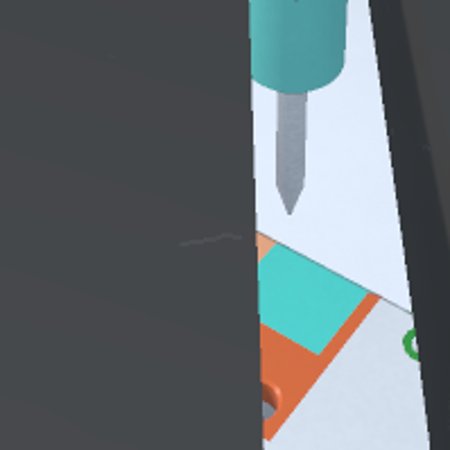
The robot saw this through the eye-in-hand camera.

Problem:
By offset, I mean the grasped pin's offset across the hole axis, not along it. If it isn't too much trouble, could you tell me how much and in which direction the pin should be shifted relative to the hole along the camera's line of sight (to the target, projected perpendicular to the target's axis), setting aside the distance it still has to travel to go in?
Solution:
23.2 mm toward the camera
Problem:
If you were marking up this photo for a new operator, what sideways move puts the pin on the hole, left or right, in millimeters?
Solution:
Left, 2.9 mm
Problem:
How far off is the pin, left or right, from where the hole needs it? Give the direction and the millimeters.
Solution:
2.9 mm right
